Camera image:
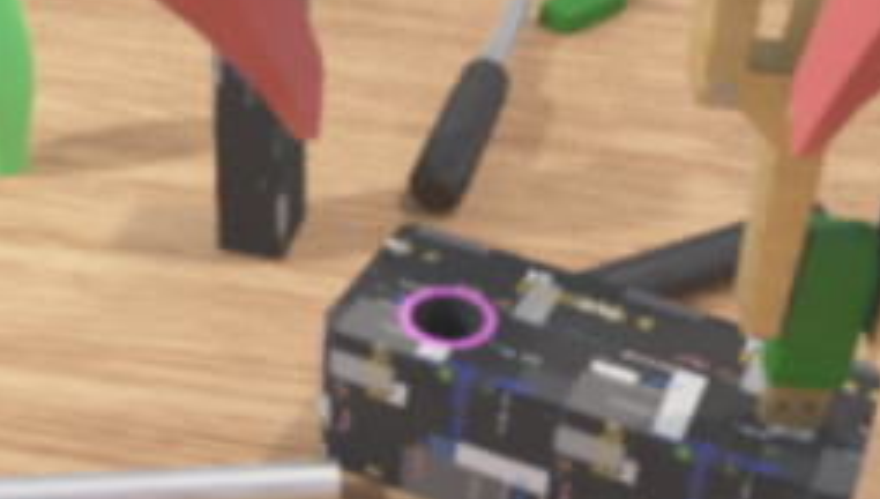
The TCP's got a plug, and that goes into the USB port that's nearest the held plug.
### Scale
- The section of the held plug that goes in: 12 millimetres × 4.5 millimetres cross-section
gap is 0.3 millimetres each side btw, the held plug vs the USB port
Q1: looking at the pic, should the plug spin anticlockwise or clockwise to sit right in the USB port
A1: clockwise
